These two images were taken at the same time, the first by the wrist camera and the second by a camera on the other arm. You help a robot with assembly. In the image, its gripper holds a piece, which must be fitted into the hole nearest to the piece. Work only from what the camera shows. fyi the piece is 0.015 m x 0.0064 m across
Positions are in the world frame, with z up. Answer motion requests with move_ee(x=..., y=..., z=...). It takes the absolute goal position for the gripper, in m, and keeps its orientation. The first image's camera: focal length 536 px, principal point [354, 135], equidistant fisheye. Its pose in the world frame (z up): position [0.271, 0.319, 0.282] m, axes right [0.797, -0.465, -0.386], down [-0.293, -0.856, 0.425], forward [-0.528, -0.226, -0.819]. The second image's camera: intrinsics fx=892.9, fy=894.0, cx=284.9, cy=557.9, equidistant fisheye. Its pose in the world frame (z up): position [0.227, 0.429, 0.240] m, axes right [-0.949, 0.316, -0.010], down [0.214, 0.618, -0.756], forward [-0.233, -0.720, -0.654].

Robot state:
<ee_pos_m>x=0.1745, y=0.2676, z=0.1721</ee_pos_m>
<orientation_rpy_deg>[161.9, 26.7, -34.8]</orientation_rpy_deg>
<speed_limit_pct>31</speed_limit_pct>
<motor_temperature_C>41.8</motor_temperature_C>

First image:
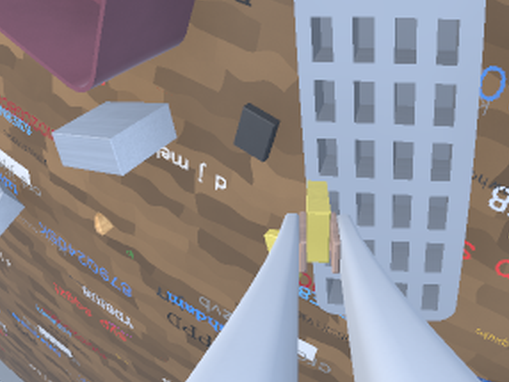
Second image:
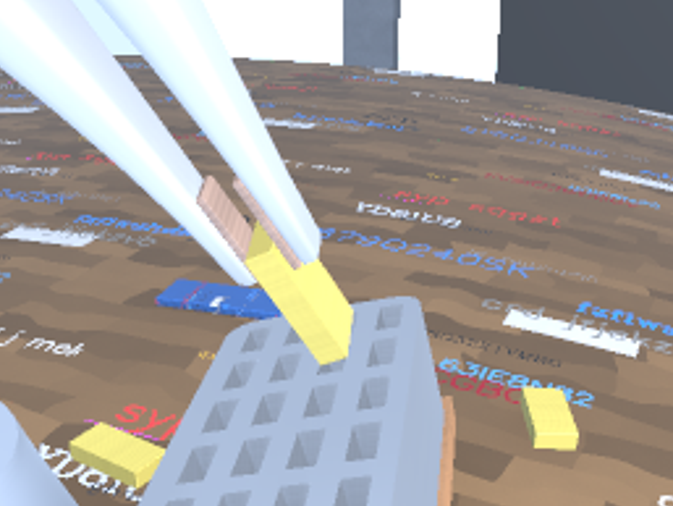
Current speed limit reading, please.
31%
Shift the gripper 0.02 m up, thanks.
move_ee(x=0.1745, y=0.2676, z=0.1921)
